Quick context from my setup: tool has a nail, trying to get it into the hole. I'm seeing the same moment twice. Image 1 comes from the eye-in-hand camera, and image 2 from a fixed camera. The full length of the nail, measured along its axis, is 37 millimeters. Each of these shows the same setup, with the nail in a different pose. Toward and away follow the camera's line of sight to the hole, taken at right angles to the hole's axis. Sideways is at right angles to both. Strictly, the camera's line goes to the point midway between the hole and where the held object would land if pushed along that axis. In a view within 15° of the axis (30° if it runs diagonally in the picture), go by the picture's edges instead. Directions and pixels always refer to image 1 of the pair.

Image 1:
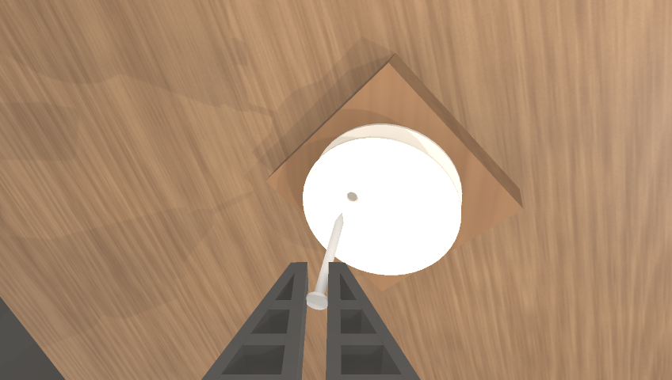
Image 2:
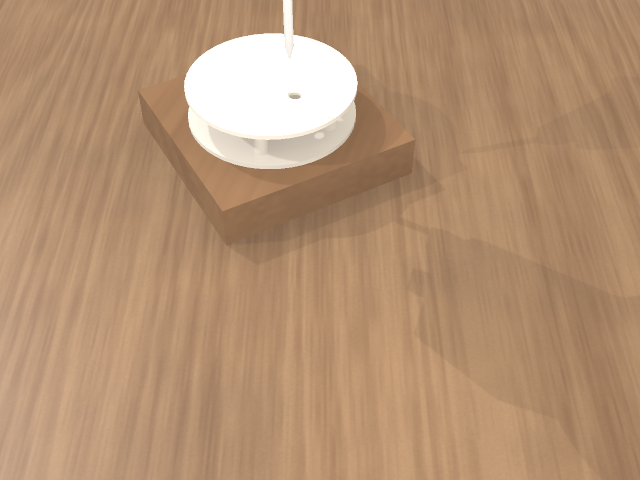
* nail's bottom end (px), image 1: (341, 213)
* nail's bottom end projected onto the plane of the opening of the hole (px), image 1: (353, 190)

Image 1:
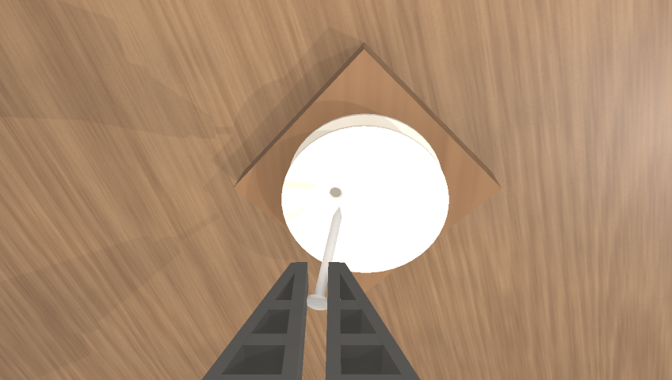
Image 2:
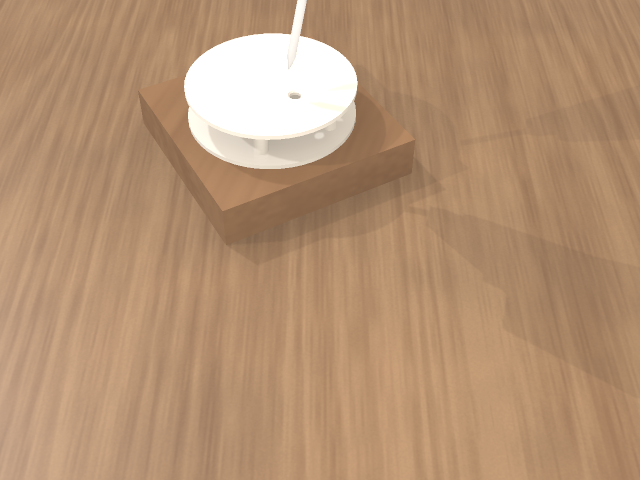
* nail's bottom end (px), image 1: (339, 207)
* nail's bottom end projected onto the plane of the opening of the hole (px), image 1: (341, 193)

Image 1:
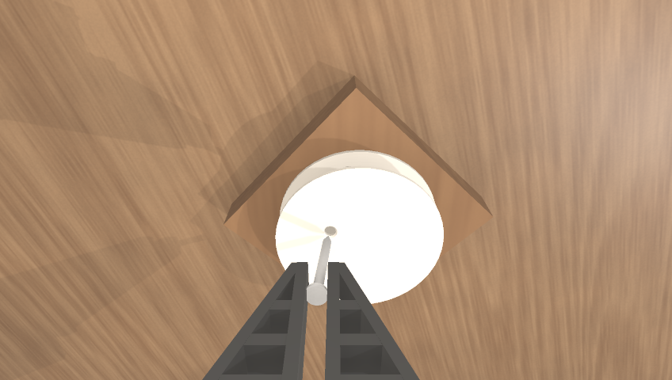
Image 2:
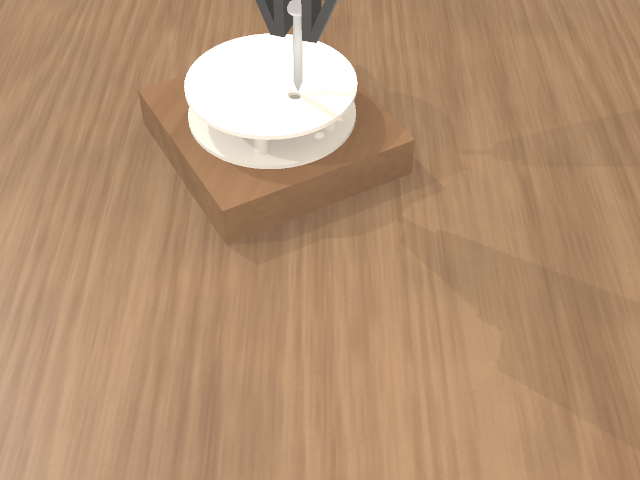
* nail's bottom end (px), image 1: (328, 236)
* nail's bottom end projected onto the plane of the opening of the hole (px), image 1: (328, 234)

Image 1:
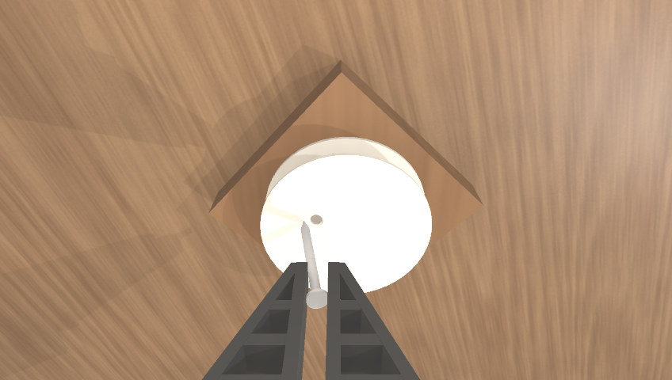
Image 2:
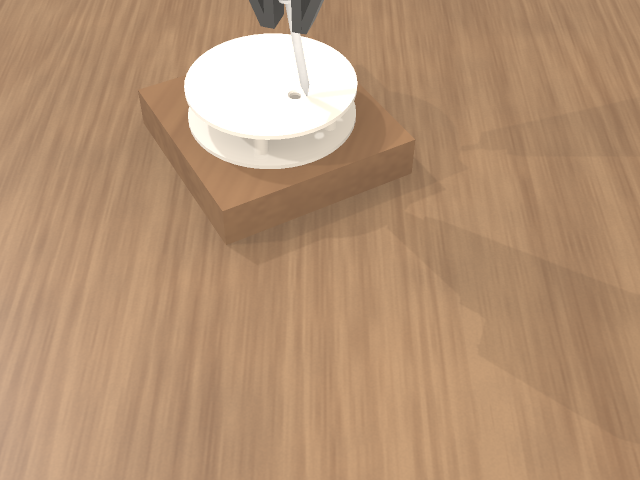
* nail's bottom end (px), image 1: (303, 221)
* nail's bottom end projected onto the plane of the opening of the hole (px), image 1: (303, 221)

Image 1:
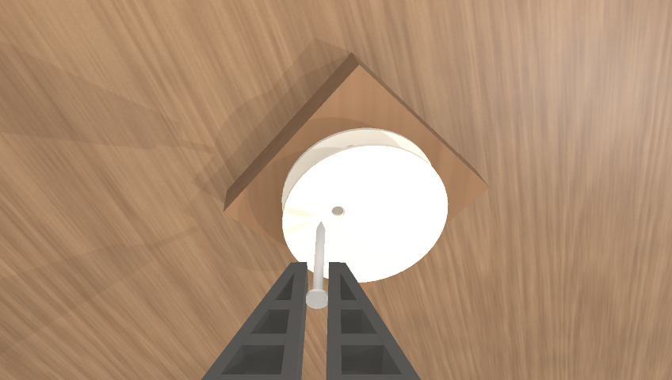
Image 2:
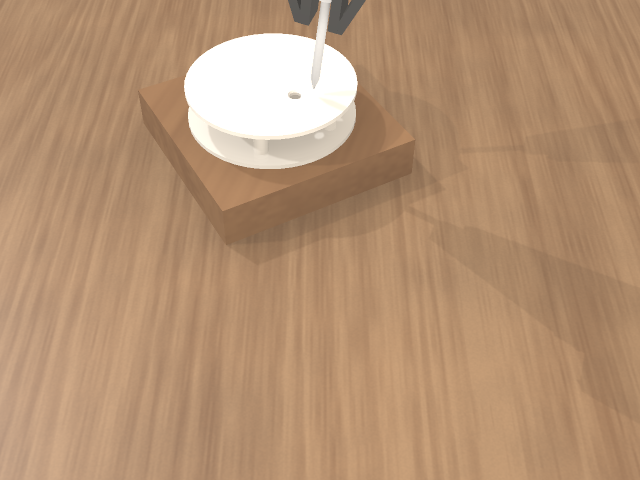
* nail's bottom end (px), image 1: (321, 221)
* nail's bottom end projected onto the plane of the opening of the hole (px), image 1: (320, 217)

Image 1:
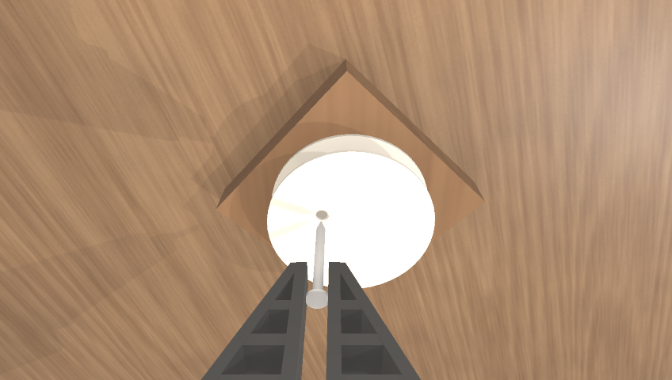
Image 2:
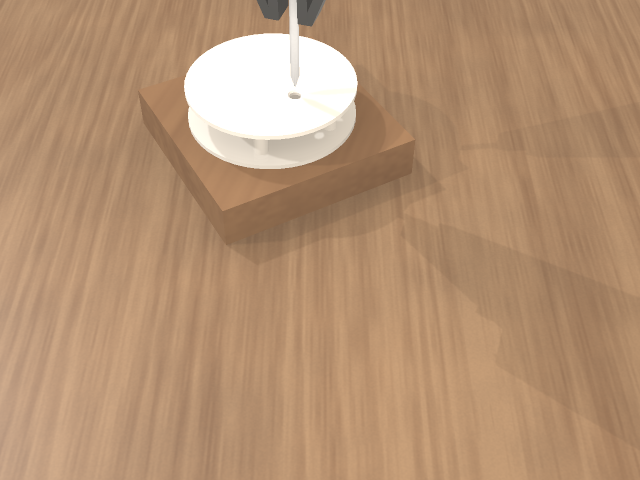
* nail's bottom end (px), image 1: (321, 221)
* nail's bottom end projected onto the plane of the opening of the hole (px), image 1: (321, 216)
